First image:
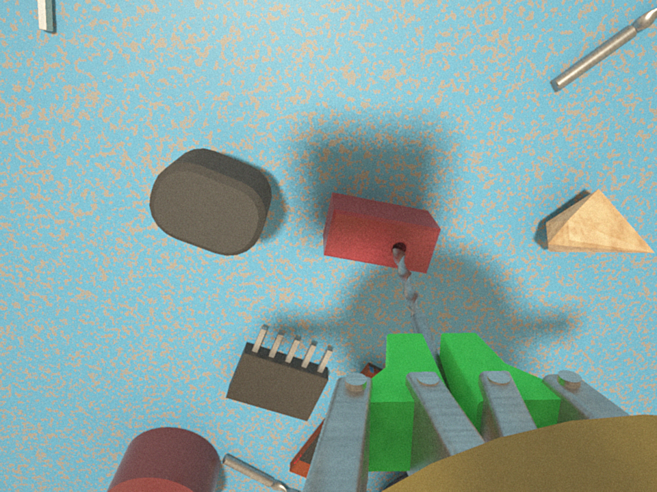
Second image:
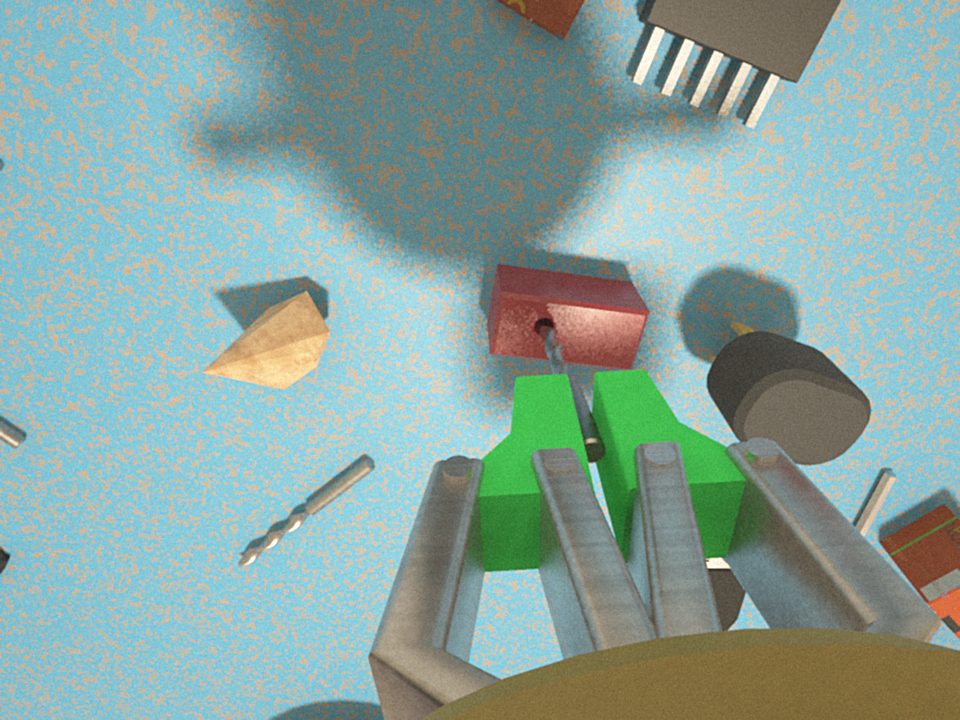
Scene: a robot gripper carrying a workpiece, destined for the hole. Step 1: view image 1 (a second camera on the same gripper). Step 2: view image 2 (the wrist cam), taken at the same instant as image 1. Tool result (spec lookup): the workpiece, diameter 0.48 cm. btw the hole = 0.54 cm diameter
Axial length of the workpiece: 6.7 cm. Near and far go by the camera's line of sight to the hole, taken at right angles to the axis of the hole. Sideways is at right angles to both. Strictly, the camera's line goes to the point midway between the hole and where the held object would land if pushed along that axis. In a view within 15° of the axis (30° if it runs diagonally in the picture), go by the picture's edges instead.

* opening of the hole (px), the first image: (399, 249)
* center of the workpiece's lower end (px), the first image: (398, 251)
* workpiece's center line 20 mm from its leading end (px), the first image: (407, 283)
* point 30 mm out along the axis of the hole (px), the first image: (416, 288)
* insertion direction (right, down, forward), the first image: [-0.03, -0.40, 0.92]
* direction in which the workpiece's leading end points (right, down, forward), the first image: [-0.03, -0.53, 0.85]
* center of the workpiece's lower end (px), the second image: (548, 330)
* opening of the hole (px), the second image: (544, 327)
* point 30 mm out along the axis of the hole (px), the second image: (558, 384)
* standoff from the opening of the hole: 1.9 mm
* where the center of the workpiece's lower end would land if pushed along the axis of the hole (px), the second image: (547, 327)
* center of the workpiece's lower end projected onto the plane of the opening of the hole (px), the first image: (397, 249)

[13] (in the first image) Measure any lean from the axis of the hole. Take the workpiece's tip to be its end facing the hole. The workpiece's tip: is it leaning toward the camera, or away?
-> toward

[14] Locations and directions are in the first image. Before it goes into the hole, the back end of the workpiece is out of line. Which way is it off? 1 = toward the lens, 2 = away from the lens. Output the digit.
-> 2

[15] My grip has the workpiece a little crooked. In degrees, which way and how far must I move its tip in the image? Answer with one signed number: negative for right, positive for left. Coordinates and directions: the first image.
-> 3°

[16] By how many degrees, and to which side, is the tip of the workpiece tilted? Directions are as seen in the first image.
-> 3° to the right
